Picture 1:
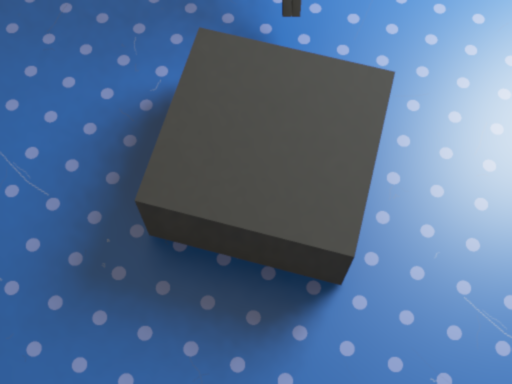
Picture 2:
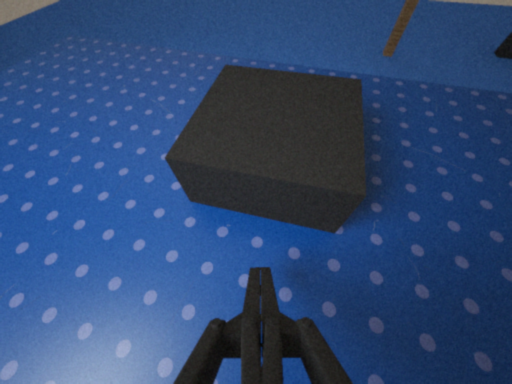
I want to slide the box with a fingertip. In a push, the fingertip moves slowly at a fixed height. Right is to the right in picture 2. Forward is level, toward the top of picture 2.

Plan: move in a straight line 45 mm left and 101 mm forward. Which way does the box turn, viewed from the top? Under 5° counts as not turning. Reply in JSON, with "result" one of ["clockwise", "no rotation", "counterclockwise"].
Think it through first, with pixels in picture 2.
The push goes from [260, 274] to [214, 168].
In picture 2, it goes mostly up.
The center of mass is at [274, 141].
The push's line passes left of the center of mass.
Pushing up, left of the center of mass, turns it clockwise.
Answer: {"result": "clockwise"}

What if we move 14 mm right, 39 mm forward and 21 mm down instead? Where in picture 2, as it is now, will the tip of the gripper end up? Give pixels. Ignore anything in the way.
[275, 234]

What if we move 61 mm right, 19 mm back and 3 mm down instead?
[349, 304]
